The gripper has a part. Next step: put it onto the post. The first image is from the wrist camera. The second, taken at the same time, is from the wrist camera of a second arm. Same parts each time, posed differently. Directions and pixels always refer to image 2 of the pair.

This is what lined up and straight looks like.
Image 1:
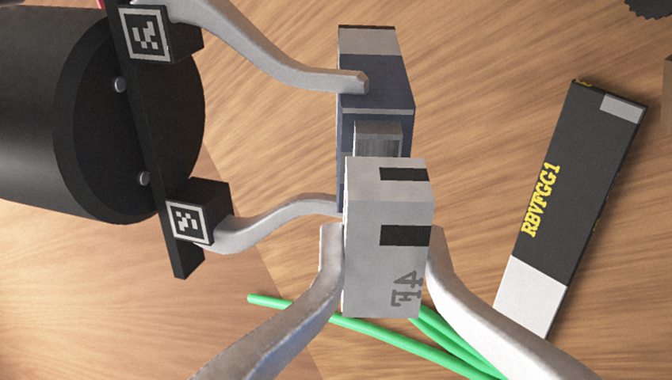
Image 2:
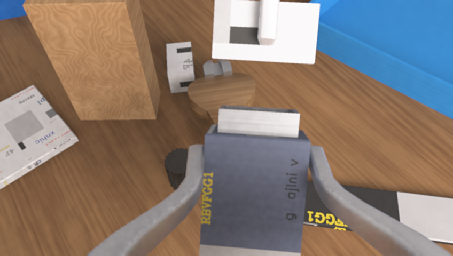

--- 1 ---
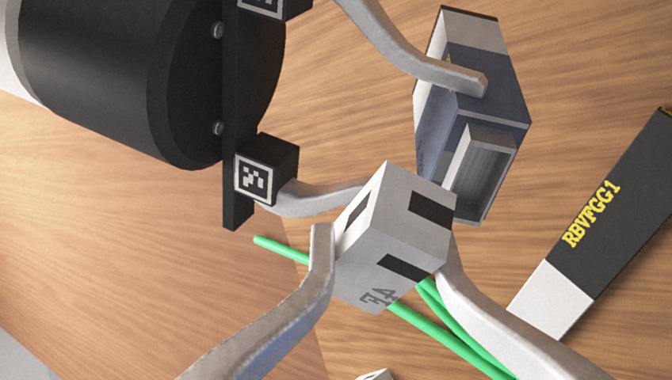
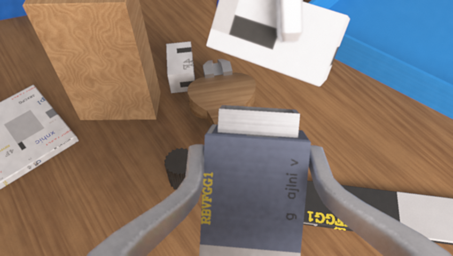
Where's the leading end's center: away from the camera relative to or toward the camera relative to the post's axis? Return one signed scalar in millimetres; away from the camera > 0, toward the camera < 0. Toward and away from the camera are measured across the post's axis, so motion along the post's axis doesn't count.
-23.2
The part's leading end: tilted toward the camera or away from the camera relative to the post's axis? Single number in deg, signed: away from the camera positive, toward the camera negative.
+7.2
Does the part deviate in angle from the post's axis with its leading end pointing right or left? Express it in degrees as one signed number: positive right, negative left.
-14.6
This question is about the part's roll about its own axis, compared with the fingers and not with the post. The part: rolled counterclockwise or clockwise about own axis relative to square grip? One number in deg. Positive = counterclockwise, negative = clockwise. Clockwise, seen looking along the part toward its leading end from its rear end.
-21.4
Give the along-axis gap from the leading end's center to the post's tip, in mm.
16.2 mm

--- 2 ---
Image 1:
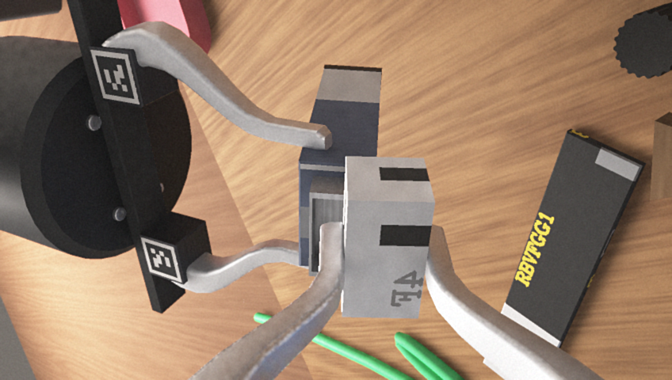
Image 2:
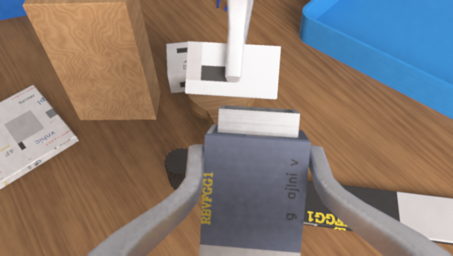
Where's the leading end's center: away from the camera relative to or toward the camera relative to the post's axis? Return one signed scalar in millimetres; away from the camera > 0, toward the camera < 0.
+12.0
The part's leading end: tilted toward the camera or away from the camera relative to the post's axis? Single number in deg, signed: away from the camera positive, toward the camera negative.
-5.0
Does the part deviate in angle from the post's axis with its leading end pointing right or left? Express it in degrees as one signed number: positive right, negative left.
-0.3
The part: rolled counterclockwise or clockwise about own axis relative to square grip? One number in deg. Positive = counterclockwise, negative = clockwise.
0.0
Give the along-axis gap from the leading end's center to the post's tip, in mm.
2.9 mm

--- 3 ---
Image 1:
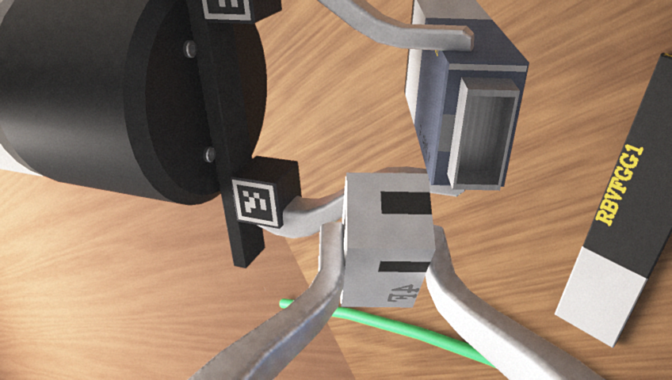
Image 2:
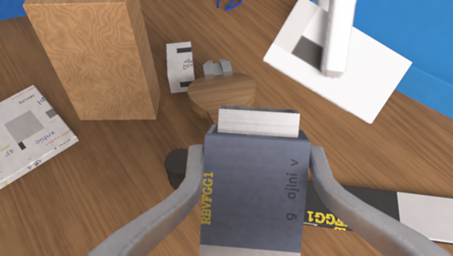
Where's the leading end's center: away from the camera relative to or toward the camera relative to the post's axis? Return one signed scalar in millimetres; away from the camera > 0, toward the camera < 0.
-24.4
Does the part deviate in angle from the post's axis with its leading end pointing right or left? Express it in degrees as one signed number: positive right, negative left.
-27.2
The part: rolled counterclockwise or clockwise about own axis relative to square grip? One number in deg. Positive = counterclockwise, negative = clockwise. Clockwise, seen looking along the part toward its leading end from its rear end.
-0.1
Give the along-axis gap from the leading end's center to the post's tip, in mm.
9.5 mm
